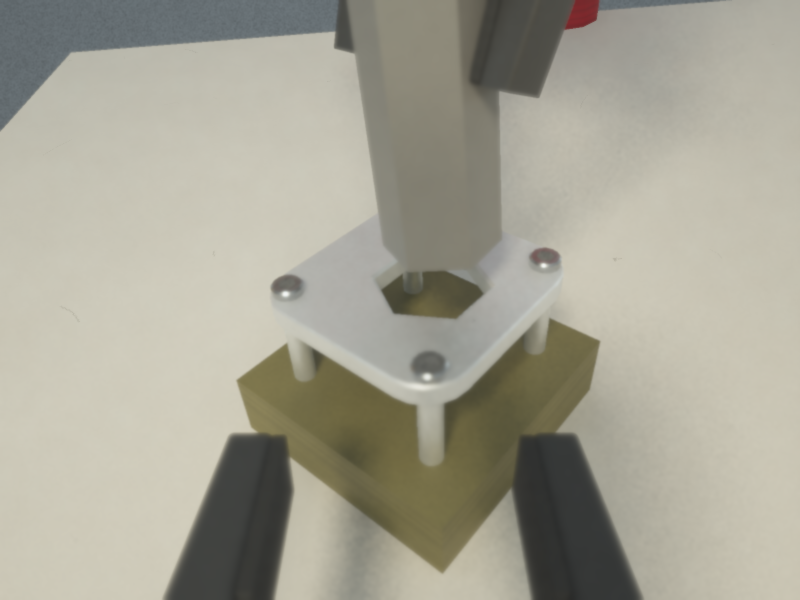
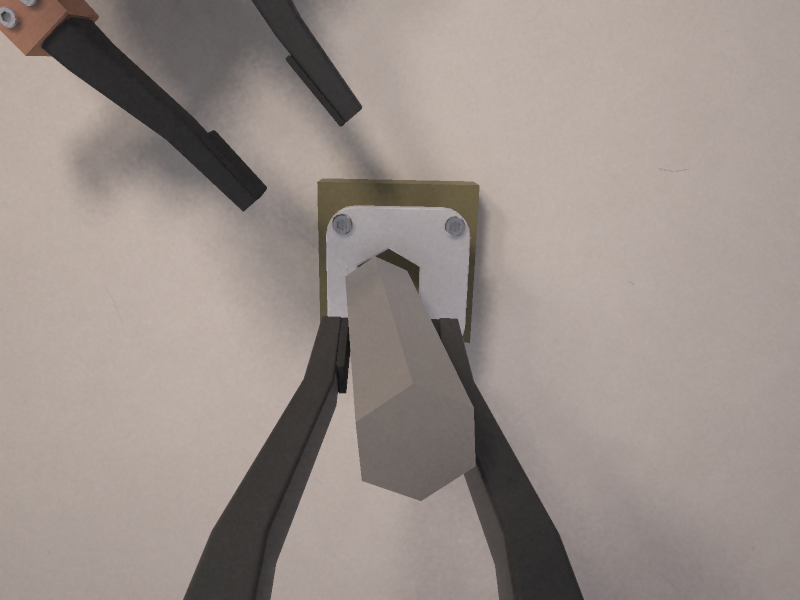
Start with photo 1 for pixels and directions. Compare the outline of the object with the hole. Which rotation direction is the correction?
Clockwise
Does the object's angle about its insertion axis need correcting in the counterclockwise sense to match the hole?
No.
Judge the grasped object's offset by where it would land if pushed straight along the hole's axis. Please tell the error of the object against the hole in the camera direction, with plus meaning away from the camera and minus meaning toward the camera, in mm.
-2.8 mm
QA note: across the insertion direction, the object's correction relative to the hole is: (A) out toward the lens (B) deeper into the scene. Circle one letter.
B
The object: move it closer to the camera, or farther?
Farther
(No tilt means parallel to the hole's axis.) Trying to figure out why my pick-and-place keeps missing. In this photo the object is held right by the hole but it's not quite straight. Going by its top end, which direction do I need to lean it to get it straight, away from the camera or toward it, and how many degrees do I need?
Toward the camera, 5°
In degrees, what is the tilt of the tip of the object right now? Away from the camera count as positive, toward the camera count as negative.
-5°
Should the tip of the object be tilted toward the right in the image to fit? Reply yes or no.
no
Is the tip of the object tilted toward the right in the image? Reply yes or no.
yes
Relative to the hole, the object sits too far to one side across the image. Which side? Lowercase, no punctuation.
right
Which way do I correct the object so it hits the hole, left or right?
left
